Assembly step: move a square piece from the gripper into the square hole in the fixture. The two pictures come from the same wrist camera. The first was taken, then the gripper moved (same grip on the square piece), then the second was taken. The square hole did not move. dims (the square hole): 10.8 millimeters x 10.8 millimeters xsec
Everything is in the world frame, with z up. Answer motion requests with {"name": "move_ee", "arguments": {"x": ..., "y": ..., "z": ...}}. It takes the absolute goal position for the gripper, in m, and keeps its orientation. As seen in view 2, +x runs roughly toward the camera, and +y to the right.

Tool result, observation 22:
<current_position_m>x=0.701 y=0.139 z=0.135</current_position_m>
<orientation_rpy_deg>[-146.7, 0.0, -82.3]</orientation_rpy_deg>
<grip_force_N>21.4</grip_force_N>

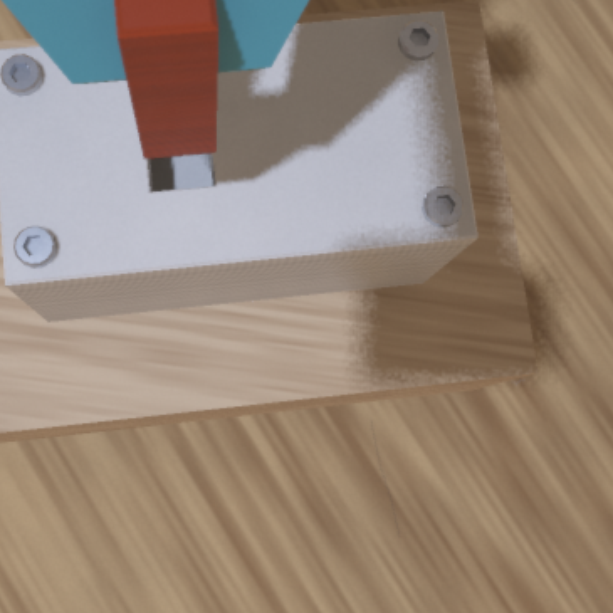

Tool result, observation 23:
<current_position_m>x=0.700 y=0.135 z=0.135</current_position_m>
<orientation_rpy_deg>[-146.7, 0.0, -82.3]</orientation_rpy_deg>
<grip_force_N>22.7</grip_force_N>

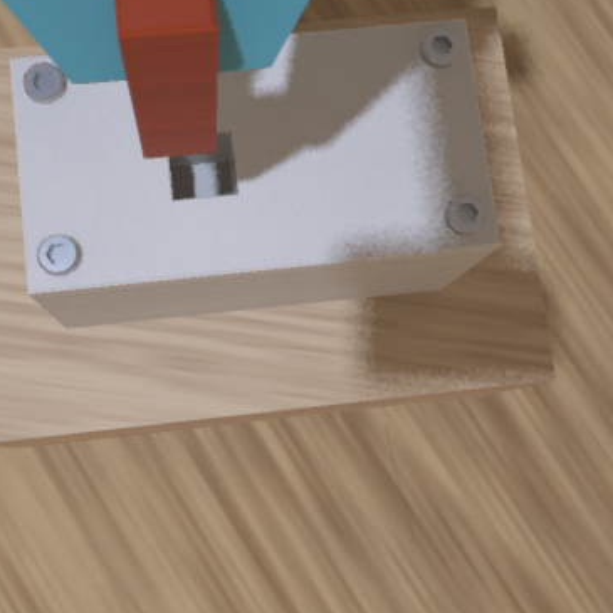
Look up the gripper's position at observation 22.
x=0.701 y=0.139 z=0.135
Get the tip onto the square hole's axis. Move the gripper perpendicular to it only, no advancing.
{"name": "move_ee", "arguments": {"x": 0.698, "y": 0.138, "z": 0.135}}
